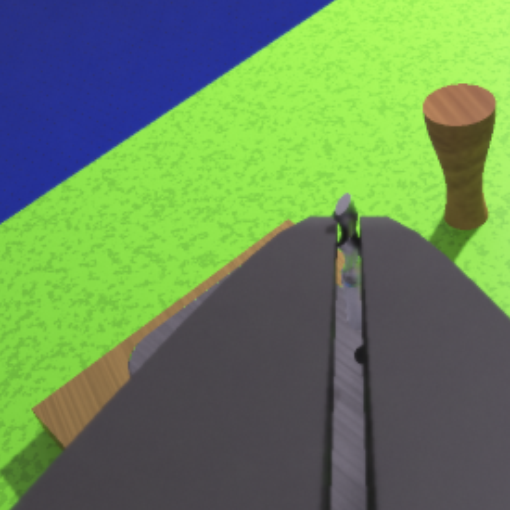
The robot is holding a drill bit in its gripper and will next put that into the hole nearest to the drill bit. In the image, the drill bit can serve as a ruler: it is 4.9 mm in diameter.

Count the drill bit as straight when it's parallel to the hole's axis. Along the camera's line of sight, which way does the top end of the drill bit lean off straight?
Toward the camera
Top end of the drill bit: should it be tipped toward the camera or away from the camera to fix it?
away
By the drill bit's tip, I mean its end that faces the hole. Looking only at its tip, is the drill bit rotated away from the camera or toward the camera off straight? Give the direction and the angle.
Away from the camera, 20°
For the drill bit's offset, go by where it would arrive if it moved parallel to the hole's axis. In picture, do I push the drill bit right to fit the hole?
Yes
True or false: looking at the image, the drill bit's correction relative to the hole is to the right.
True
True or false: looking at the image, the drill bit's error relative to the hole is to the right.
False
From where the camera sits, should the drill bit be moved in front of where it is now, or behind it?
in front
